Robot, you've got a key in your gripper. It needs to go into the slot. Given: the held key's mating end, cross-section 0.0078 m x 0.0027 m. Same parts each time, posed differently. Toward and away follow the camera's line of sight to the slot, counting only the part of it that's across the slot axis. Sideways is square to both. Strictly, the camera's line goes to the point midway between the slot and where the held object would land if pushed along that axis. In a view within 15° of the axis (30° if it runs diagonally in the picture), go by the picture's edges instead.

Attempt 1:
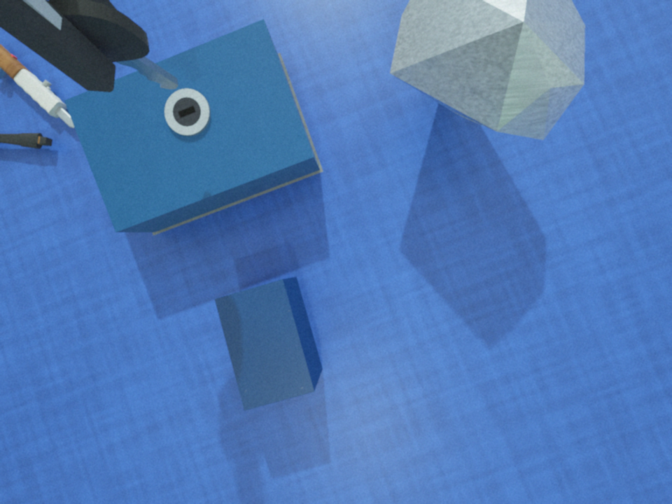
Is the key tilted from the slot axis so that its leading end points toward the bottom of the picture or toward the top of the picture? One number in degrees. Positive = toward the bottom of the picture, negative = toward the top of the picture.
-5
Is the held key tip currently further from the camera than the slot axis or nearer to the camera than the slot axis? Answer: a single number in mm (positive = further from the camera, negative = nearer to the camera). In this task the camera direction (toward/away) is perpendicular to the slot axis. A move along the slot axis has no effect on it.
-1.9
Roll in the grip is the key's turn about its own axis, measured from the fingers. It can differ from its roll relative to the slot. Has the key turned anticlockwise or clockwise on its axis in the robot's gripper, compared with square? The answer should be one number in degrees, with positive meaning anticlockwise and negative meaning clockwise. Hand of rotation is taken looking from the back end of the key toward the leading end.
8
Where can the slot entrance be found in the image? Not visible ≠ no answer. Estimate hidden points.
(186, 111)
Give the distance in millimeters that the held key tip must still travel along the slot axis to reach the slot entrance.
21.9 mm

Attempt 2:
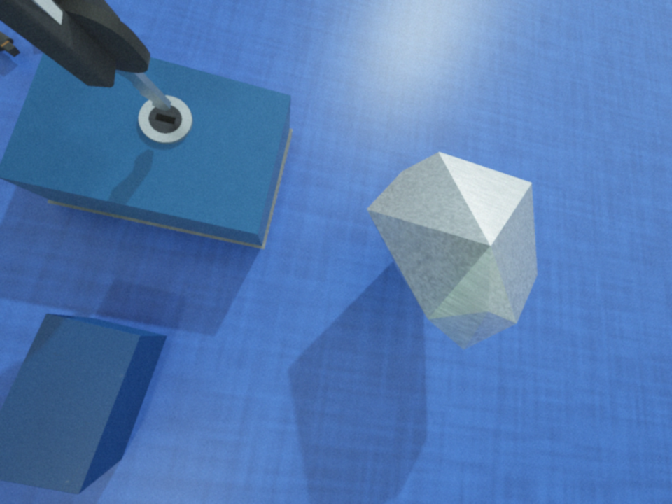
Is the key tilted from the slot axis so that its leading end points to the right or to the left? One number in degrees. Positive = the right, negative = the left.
10
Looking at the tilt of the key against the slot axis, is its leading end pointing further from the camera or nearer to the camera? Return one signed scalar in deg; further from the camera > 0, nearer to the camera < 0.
1
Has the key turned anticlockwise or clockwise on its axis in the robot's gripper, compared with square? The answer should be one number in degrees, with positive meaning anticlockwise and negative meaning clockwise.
-7
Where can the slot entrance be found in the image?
(165, 118)
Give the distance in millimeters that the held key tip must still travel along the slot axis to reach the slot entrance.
8.3 mm

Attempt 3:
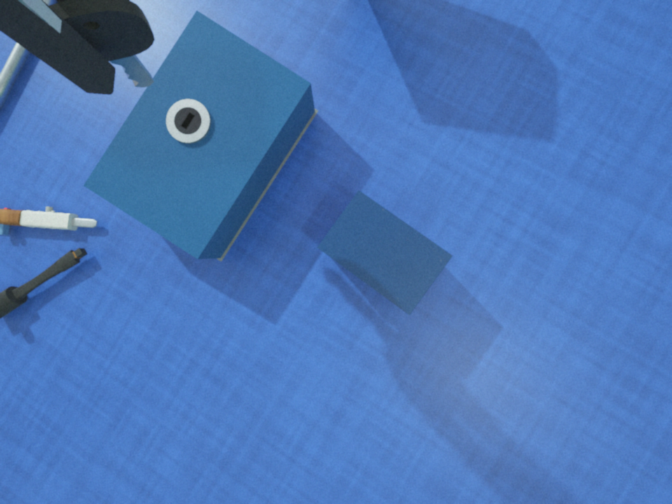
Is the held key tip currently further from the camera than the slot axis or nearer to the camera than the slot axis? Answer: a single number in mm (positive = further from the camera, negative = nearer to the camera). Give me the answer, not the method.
5.9
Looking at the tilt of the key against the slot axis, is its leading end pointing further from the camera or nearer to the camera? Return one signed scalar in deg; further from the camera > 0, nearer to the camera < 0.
16
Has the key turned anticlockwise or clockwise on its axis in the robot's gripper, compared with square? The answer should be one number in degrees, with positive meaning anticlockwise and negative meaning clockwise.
25
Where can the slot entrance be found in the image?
(187, 120)
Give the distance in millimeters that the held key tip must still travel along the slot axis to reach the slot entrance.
29.7 mm

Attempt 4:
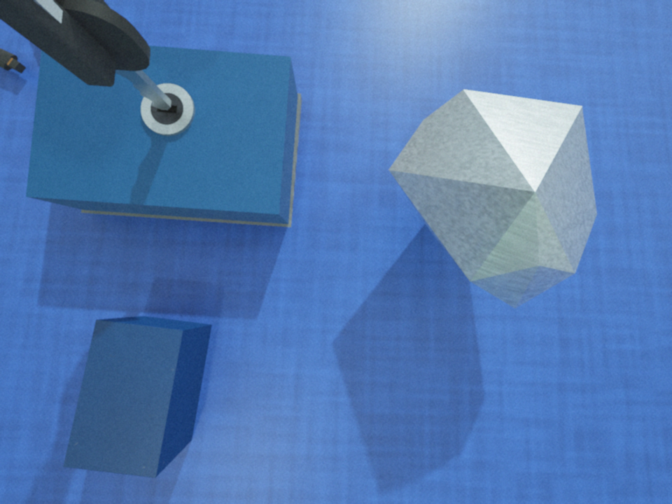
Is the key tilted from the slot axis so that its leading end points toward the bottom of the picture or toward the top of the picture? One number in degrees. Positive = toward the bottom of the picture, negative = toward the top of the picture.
0
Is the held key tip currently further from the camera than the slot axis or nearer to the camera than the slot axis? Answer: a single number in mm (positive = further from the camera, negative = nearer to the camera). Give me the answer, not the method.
0.0
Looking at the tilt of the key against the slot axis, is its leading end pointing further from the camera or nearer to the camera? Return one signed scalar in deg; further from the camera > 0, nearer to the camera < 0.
0
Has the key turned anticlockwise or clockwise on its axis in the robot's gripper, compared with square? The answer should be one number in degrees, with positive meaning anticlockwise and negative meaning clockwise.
0
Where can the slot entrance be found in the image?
(167, 108)
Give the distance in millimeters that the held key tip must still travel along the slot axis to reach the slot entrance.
1.9 mm

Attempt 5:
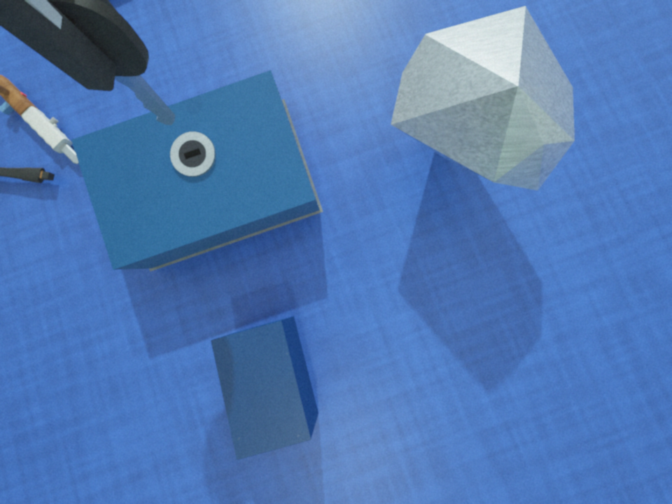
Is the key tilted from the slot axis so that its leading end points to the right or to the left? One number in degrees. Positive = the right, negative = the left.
2
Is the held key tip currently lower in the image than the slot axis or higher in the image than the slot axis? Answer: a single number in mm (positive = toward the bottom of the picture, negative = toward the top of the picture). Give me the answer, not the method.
-4.6
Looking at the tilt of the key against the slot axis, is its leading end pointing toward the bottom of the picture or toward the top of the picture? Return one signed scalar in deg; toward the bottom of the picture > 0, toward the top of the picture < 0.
9
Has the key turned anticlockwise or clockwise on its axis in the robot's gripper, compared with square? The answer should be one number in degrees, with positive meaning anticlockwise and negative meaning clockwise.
0
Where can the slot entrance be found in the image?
(192, 153)
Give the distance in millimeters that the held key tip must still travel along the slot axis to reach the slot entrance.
26.6 mm

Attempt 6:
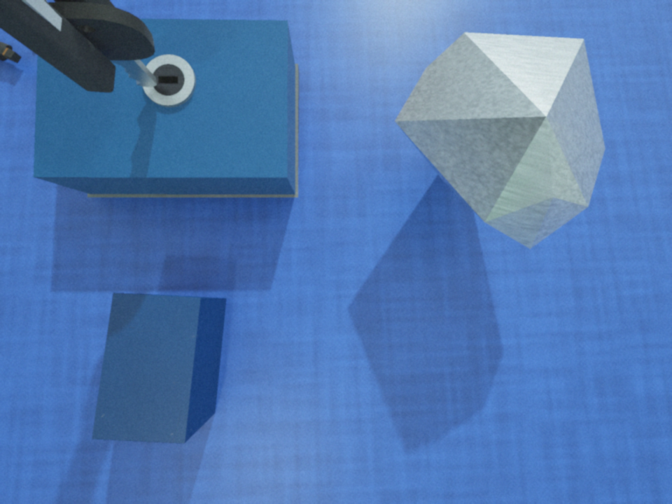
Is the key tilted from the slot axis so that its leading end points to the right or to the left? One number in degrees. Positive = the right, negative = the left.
0
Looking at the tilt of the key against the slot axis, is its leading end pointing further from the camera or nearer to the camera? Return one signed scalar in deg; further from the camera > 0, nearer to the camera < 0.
15
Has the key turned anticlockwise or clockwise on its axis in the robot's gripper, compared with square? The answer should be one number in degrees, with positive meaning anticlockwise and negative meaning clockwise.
11
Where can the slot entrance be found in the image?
(168, 79)
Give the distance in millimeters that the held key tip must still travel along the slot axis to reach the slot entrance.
2.4 mm

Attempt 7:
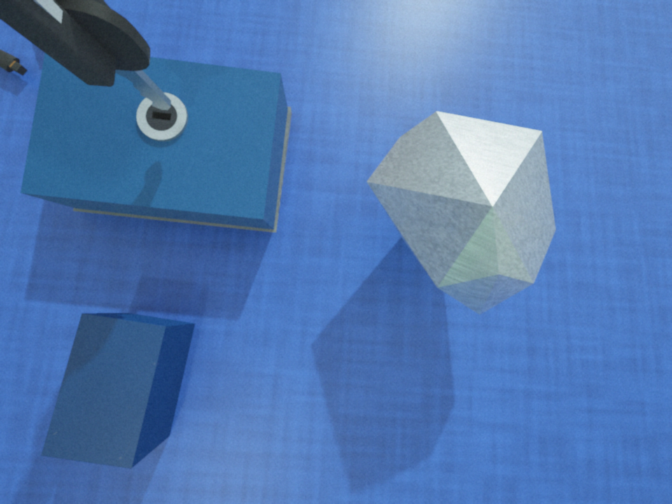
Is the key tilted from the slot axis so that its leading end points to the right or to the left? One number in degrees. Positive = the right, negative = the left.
2
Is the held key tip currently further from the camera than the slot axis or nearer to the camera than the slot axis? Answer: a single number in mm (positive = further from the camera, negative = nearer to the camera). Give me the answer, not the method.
-5.1
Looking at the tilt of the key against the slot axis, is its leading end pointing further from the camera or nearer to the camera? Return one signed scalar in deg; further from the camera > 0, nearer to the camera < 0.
0
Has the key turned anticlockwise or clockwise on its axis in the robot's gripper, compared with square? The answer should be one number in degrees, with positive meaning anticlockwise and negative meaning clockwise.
0
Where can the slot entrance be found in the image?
(161, 115)
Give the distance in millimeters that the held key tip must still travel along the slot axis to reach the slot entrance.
10.7 mm
